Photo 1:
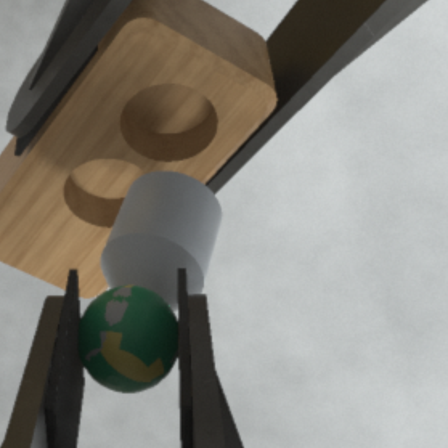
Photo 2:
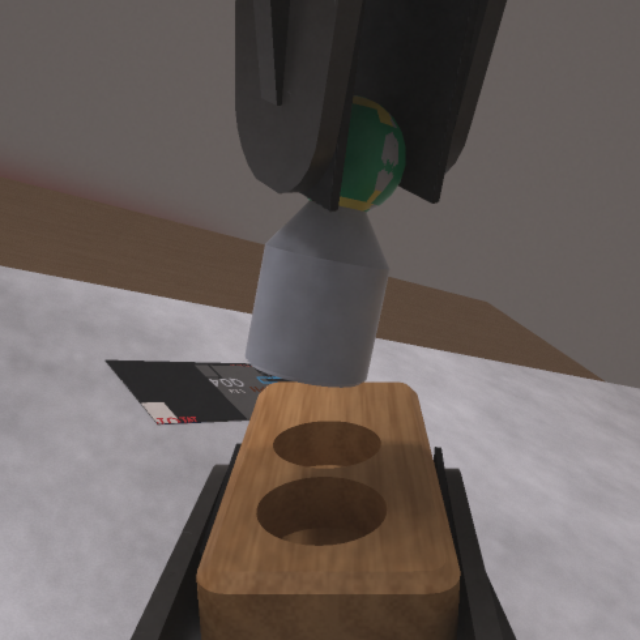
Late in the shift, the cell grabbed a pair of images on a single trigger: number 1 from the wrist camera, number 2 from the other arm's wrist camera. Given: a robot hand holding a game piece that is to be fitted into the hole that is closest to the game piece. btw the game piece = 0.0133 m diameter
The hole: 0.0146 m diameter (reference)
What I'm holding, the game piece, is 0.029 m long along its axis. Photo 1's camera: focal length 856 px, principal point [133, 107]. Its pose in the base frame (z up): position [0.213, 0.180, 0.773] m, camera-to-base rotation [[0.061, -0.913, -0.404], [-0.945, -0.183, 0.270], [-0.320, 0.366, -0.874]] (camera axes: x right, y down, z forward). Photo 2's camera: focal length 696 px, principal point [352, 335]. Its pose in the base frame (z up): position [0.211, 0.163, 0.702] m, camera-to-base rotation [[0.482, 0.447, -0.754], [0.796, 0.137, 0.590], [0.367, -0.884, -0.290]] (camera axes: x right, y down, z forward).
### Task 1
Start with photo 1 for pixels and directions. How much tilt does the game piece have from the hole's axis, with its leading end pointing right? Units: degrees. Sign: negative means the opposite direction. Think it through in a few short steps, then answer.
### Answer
Leading end at [174, 206]
20 mm back along its center line: [135, 319]
If it were straight, that would be at [176, 323]
The difference has a component of 41.6 px left
At about 8.58 px/mm, that's 41.6 / 8.58 = 4.8 mm
Its back end leans asin(4.8 / 20) = 14° that way, so its leading end points right
Answer: +14

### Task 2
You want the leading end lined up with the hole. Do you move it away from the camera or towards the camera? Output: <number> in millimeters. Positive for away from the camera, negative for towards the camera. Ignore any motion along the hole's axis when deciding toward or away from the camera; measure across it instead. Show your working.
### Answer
Photo 1: leading end at [174, 206], hole at [168, 124]
Photo 2: leading end at [305, 370], hole at [321, 508]
Let g be the gap along the axis, d the offset away from photo 1's camera, and s the offset to the right in photo 1
s ≈ 0.6 mm
In photo 1 it looks 11.2 mm out along the axis: 0.6 g + 0.8 d = 11.2
In photo 2 it looks 14.4 mm out along the axis: 0.86 g + 0.43 d - 0.27 s = 14.4
Solving: g = 15.9 mm, d = 2.1 mm
Answer: -2.1
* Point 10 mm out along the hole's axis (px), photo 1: [169, 167]
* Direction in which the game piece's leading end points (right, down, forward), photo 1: [0.27, -0.57, 0.78]
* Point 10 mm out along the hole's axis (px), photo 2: [320, 426]
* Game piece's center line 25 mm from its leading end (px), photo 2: [352, 135]
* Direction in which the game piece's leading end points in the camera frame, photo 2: [-0.20, 0.97, 0.15]
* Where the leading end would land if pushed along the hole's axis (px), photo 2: [308, 502]
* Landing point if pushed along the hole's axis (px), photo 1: [172, 134]

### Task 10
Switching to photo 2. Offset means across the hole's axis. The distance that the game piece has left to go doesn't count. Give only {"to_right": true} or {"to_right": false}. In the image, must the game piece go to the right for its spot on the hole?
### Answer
{"to_right": true}

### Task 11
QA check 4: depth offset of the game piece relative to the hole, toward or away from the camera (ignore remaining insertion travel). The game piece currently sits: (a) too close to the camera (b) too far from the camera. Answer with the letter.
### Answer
b

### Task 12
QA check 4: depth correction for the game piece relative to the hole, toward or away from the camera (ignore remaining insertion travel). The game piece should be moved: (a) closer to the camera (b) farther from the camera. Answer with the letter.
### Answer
a
